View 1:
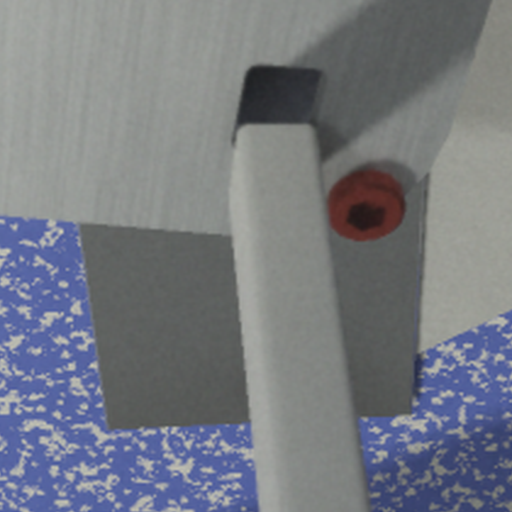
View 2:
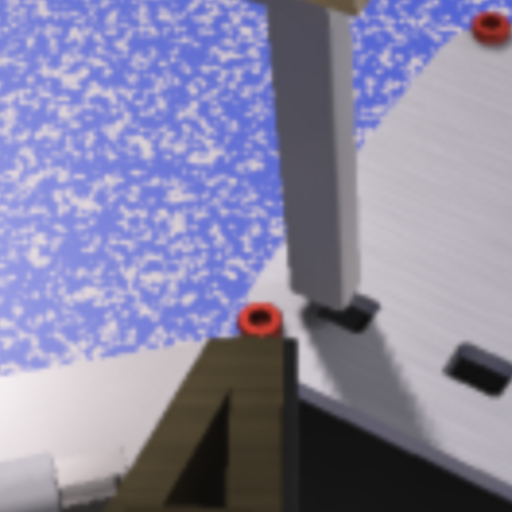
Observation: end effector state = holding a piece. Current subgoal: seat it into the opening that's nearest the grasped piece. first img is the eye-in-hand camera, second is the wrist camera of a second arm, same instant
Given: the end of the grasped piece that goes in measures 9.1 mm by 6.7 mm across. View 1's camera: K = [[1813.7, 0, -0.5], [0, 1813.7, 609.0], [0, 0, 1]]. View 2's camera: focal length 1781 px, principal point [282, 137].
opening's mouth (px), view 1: [278, 111]
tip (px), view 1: [271, 164]
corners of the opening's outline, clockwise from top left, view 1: [247, 62], [330, 70], [308, 158], [229, 151]
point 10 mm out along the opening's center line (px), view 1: [281, 190]
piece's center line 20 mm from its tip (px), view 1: [291, 332]
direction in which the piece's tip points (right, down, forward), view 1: [0.01, -0.81, 0.59]
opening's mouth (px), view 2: [344, 307]
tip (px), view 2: [325, 285]
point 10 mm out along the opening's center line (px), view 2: [344, 263]
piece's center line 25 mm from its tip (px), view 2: [318, 175]
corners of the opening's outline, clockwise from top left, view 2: [329, 279], [384, 304], [360, 336], [305, 310]
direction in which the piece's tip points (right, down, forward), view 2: [0.05, 0.66, 0.75]
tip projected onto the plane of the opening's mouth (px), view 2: [325, 298]
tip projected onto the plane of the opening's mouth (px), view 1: [270, 142]

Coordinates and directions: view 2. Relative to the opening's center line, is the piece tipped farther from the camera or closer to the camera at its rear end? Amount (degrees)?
3 deg closer

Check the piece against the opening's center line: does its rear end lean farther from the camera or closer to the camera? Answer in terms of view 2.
closer

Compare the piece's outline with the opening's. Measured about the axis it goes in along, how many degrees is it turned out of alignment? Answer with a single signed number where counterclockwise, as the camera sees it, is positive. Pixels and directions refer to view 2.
+3 degrees

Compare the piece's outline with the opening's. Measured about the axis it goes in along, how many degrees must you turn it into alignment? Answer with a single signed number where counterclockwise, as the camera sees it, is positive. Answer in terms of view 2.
-3 degrees

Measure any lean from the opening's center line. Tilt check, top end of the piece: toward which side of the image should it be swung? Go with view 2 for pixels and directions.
Right

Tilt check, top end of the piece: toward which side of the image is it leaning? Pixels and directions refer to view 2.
Left

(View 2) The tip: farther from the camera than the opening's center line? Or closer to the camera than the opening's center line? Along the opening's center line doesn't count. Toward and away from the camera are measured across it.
farther

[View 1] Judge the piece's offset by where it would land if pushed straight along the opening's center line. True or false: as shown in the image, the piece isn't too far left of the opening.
False

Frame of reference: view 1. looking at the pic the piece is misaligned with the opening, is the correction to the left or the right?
to the right
